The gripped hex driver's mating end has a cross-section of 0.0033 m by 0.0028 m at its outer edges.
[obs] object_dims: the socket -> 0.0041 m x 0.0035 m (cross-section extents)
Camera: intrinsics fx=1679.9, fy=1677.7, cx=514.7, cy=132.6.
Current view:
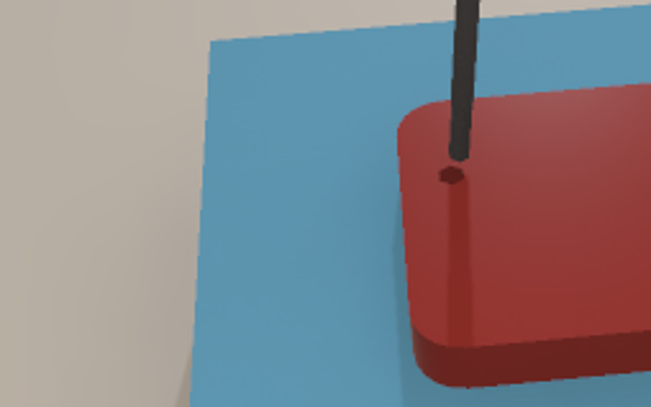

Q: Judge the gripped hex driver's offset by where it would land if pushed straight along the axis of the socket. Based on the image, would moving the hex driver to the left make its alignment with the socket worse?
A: No
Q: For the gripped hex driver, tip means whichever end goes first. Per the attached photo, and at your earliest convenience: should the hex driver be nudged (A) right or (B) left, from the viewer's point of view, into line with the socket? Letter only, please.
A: B
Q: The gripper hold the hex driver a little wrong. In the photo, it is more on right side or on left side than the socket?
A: Right side
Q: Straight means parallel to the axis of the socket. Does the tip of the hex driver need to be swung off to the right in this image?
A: Yes.
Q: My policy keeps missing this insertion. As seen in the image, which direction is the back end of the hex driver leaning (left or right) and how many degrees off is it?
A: Right, 5.5 degrees
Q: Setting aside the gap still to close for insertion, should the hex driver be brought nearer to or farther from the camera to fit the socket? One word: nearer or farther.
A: nearer
